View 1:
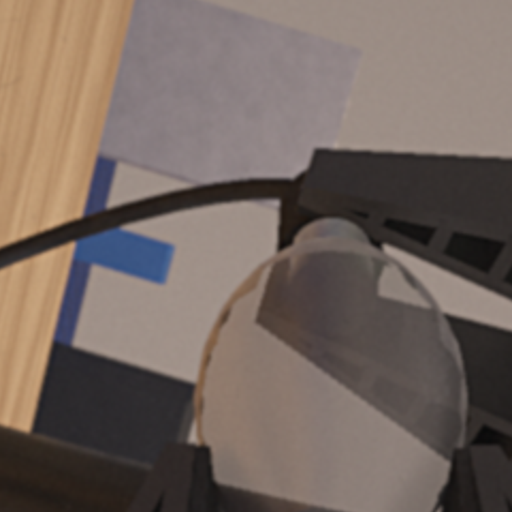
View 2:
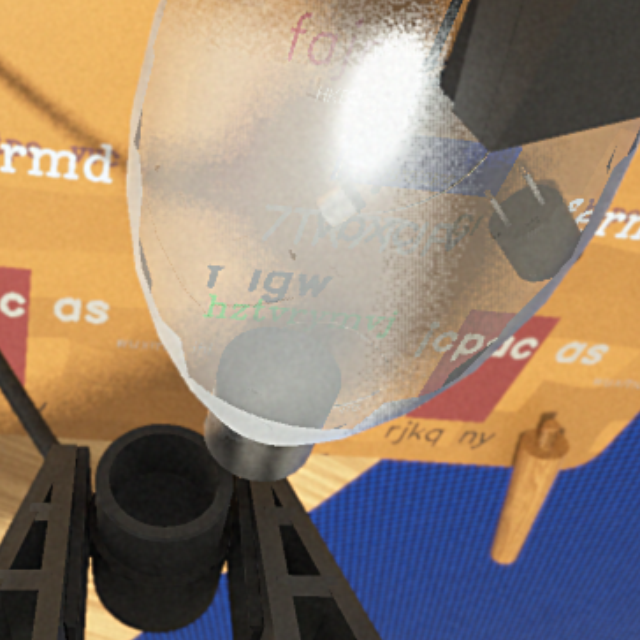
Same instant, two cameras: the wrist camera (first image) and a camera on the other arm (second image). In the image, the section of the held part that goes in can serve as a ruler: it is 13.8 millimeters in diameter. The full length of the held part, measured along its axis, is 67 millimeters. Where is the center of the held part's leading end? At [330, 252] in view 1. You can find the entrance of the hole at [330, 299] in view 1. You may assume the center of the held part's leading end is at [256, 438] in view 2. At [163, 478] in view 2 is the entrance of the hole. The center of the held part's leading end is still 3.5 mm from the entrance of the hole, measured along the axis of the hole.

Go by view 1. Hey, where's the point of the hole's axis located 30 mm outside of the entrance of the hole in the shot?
[331, 413]
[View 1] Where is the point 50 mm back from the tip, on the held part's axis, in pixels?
[328, 454]
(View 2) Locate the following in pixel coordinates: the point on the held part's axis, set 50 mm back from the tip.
[402, 19]
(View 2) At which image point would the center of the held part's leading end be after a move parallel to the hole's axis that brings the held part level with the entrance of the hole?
[252, 453]
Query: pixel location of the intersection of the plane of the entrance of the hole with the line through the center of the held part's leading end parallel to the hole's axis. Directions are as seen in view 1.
[330, 241]
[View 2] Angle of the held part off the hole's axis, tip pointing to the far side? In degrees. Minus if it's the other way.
-3
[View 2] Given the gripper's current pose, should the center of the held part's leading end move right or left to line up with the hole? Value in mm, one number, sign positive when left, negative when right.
10.8
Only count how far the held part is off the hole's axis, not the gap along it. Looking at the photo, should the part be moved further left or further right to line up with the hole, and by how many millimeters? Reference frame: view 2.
Further left, 10.8 mm
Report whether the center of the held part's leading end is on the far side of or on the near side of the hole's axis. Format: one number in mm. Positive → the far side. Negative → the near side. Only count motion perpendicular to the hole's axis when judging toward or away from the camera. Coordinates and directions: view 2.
6.3
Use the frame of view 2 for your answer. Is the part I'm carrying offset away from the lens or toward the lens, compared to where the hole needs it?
It's offset away from the lens.
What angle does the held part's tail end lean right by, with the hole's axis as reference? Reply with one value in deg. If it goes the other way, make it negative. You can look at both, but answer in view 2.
3
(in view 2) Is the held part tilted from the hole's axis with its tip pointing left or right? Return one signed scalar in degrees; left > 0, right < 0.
3
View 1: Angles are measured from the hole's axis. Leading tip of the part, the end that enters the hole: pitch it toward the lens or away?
Toward the lens
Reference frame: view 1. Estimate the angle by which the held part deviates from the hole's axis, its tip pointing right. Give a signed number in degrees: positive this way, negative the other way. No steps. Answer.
1
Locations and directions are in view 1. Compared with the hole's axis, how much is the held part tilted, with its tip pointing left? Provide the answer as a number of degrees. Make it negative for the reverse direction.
-1
